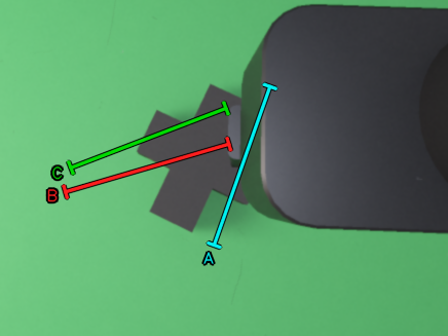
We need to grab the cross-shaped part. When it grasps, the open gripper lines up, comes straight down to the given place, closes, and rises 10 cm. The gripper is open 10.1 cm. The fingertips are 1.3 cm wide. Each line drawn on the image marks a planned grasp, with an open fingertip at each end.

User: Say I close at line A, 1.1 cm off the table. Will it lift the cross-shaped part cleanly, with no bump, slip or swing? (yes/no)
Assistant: yes
